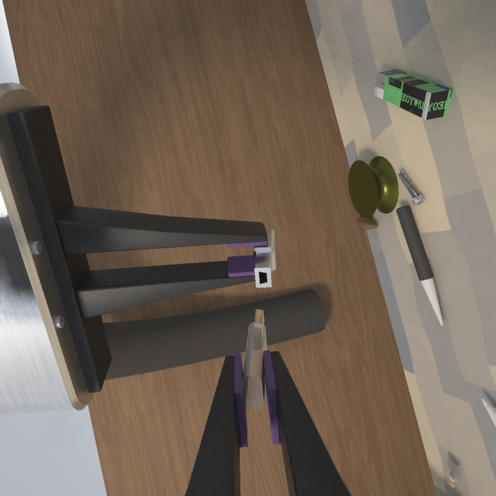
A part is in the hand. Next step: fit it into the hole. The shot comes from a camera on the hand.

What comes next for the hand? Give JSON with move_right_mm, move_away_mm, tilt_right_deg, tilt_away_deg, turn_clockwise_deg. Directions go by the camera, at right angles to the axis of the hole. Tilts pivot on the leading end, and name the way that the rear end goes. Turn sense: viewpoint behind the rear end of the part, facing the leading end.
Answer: {"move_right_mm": 0.0, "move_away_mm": -0.1, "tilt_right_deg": 0, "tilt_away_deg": 0, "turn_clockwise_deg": 0}
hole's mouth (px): (263, 277)
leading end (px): (260, 314)
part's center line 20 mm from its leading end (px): (256, 355)
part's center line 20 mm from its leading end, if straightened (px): (256, 355)
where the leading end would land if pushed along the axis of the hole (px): (263, 278)
